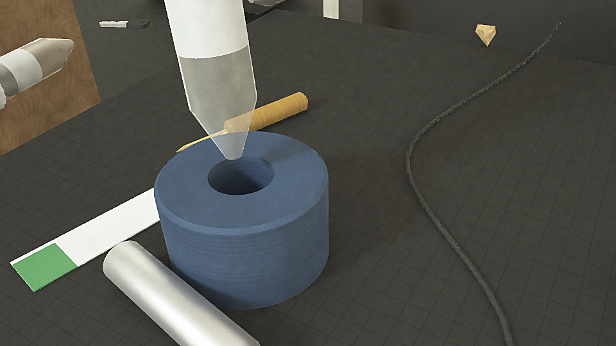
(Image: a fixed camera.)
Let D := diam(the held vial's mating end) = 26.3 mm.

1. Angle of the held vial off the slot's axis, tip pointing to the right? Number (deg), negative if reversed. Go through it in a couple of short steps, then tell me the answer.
Tip at (233, 156)
50 mm back along its center line: (210, 33)
If it were straight, that would be at (217, 37)
The difference has a component of 7.3 px to the left
At about 2.84 px/mm, that's 7.3 / 2.84 = 2.6 mm
Its back end leans asin(2.6 / 50) = 3° that way, so its tip points to the right
So: +3

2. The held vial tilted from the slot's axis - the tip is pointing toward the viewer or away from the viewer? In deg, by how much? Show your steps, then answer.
Tip at (233, 156)
50 mm back along its center line: (210, 33)
If it were straight, that would be at (217, 37)
The difference has a component of 5.6 px away from the viewer
At about 1.01 px/mm, that's 5.6 / 1.01 = 5.5 mm
Its back end leans asin(5.5 / 50) = 6° that way, so its tip points toward the viewer
So: 6° toward

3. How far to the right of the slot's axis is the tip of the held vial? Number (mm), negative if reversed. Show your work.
Tip at (233, 156), slot at (241, 174)
Gap along the axis ≈ 8.6 mm
Pushed straight in, it lands at (236, 173)
Its miss has a component of 5.0 px to the left
Scale that way ≈ 2.43 px/mm
Offset = 5.0 / 2.43 = 2.1 mm
So: -2.1

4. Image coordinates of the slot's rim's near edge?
(244, 194)

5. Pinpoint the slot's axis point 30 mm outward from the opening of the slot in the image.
(233, 110)

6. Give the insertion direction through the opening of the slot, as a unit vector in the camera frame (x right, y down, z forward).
[0.03, 0.81, 0.58]

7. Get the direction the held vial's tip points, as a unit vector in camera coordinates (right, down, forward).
[0.10, 0.86, 0.49]
